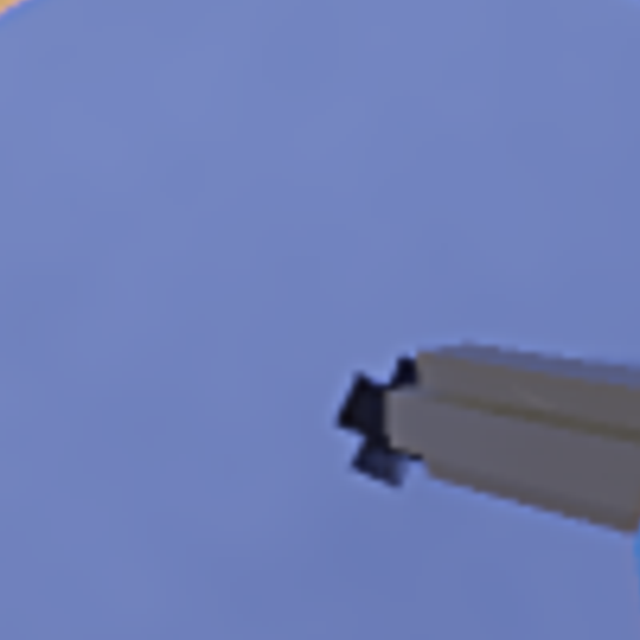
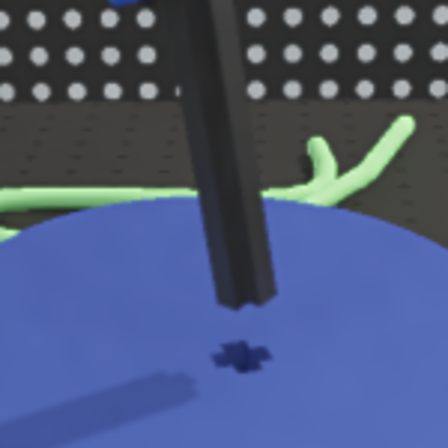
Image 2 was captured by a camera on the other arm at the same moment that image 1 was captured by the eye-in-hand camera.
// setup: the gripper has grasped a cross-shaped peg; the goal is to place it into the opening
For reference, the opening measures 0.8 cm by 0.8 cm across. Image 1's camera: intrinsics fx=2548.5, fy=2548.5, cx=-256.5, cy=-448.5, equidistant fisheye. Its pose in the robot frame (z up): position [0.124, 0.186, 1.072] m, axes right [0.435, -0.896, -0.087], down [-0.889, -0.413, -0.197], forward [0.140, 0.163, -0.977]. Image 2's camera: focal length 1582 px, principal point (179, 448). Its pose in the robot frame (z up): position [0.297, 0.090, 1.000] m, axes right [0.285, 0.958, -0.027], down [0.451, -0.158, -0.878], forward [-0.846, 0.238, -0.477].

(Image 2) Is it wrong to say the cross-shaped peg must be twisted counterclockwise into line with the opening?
Yes

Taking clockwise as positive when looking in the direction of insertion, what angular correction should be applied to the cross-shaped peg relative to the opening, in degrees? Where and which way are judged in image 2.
31°

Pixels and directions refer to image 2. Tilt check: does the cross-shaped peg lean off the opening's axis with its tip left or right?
Right

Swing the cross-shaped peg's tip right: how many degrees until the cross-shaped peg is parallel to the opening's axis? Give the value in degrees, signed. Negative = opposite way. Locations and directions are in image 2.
-10

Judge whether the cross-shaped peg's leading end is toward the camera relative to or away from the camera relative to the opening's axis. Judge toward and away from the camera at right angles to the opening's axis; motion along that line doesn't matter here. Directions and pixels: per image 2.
Toward

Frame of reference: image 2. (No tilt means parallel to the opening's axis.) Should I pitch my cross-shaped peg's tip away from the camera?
No.

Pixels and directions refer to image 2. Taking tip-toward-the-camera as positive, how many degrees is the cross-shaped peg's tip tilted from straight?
-4 degrees

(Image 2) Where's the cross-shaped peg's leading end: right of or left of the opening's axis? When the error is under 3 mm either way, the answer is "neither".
neither
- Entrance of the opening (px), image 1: (400, 422)
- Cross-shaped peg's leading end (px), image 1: (447, 409)
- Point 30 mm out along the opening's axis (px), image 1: (522, 443)
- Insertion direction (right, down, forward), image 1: [0.04, 0.29, 0.96]
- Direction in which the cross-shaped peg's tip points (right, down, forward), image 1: [-0.13, 0.23, 0.96]
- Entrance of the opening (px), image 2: (241, 356)
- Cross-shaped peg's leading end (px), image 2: (246, 293)
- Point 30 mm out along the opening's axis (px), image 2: (248, 149)
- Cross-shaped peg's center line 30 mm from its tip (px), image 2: (211, 82)
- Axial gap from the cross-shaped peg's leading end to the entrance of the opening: 10.4 mm
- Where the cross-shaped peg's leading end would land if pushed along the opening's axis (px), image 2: (244, 361)
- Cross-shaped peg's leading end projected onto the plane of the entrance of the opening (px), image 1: (409, 404)

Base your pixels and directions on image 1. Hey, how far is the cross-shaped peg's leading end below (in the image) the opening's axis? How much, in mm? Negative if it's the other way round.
-1.1

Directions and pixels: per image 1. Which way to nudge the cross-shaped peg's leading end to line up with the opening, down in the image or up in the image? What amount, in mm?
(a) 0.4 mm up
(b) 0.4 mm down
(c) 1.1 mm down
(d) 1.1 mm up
c
